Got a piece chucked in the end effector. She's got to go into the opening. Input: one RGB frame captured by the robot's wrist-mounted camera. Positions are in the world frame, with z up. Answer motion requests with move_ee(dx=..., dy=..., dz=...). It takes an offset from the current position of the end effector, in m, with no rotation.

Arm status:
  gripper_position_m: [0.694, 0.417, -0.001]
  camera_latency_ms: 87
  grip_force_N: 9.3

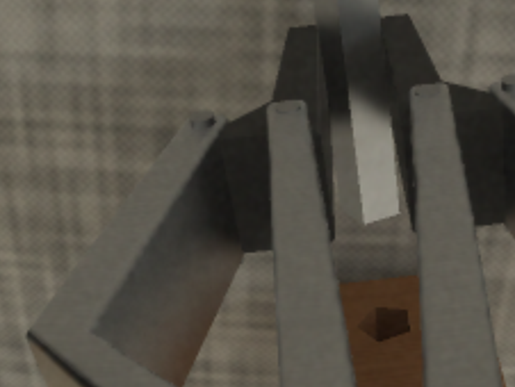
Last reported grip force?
9.3 N

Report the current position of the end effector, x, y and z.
[0.694, 0.417, -0.001]
